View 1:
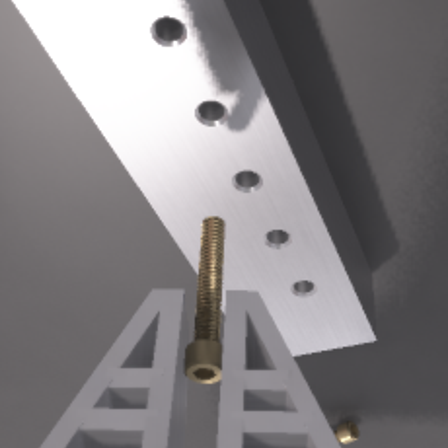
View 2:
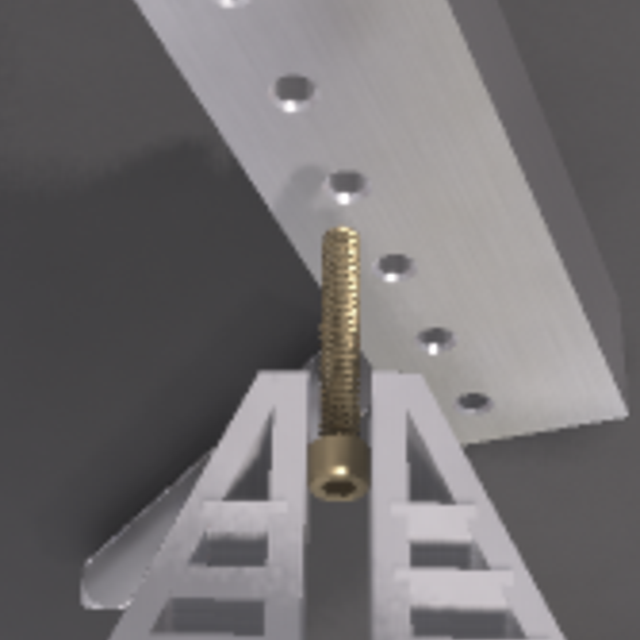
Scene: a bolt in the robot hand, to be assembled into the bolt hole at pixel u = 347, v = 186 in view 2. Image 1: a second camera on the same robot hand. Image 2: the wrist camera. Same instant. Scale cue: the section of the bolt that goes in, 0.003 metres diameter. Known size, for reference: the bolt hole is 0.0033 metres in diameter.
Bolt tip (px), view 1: (213, 223)
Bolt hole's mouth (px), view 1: (211, 113)
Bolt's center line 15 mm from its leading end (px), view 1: (207, 322)
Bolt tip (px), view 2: (341, 236)
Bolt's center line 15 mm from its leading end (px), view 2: (339, 403)
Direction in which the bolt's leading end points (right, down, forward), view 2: [0.04, -0.85, 0.53]
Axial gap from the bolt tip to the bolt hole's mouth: 11.0 mm
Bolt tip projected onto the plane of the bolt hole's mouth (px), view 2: (342, 126)
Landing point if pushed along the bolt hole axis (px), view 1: (217, 159)

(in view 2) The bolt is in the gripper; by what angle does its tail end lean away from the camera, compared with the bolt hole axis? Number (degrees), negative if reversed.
0

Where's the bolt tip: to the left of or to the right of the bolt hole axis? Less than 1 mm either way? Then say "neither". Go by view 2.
neither

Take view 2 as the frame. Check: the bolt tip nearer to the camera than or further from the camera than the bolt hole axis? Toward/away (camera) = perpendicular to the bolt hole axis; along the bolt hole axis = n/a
Nearer

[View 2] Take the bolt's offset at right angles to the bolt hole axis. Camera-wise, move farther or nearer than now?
Farther

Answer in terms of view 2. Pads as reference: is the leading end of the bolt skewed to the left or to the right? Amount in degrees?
0 degrees

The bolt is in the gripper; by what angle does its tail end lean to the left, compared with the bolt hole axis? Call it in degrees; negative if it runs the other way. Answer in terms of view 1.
0
